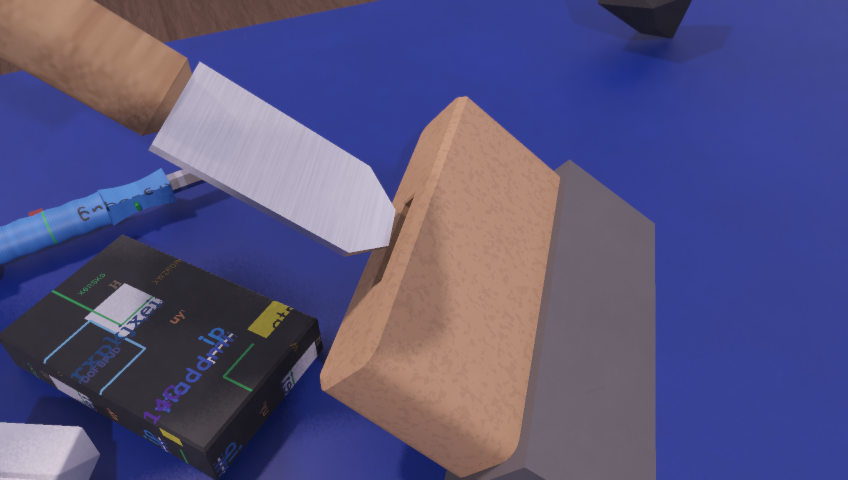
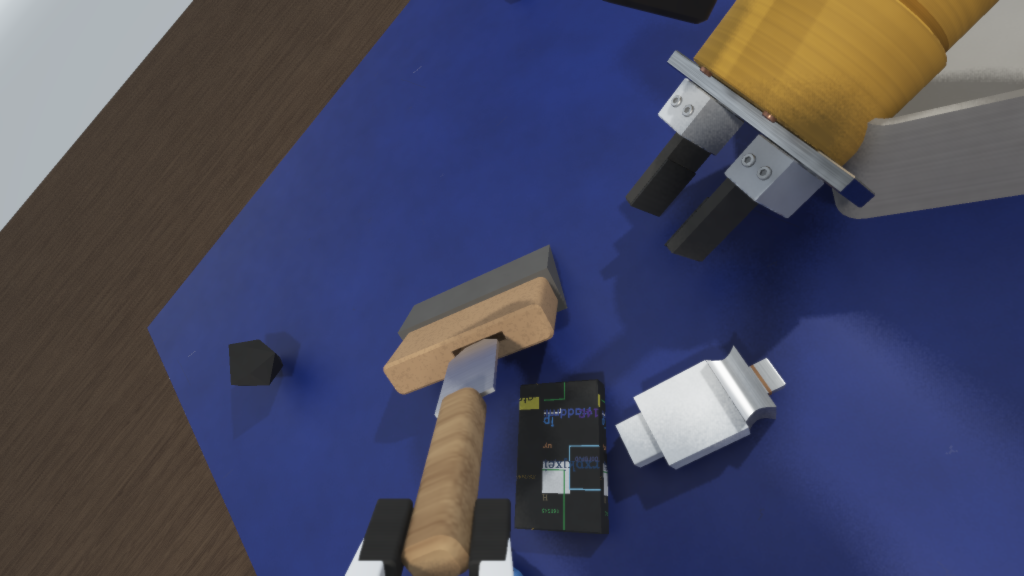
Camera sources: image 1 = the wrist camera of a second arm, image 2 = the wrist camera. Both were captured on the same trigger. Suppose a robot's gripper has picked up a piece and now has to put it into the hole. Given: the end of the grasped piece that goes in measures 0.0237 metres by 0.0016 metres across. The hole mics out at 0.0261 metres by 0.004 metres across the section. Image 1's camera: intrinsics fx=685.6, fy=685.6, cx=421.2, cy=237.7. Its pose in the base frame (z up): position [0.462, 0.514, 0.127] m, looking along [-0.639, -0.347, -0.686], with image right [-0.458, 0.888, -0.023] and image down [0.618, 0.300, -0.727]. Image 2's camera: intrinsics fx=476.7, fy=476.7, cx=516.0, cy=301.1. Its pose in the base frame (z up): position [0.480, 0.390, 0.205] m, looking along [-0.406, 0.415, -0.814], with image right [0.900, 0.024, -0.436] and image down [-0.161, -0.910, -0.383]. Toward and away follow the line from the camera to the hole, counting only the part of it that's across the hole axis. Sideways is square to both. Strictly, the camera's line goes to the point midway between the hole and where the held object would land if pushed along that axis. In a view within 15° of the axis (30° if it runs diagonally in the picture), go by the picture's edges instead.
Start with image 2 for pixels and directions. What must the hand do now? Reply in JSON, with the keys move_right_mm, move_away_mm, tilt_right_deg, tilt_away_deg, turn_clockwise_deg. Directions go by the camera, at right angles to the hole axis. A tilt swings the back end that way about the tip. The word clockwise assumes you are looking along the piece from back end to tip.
{"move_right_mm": 1.6, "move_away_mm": 1.3, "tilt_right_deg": -6, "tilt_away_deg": 6, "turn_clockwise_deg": 1}
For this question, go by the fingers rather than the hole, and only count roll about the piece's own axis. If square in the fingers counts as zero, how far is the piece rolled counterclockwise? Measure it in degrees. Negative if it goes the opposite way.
28
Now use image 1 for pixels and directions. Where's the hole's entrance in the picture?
(392, 238)
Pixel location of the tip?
(391, 228)
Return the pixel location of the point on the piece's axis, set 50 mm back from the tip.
(155, 91)
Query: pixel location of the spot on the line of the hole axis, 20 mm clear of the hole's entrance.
(313, 179)
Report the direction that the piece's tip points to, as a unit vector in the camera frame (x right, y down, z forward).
[0.80, 0.47, 0.38]
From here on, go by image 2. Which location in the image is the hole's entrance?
(478, 345)
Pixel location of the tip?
(475, 344)
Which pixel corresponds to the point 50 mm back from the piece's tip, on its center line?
(463, 408)
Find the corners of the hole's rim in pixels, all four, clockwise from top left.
(451, 352), (501, 331), (506, 339), (456, 359)
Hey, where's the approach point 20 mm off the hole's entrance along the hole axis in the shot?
(468, 369)
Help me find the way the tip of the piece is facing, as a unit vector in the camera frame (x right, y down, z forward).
[0.00, -0.36, 0.93]
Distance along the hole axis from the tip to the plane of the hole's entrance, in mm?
1.9 mm
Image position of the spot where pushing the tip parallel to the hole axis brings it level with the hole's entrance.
(476, 342)
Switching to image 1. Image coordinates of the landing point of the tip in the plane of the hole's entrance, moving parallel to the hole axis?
(398, 234)
